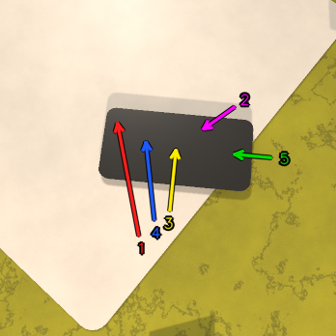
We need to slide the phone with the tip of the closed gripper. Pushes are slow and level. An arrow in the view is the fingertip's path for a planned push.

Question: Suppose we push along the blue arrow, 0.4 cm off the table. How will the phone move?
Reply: It slides, and turns clockwise by about 30° (seen from above).
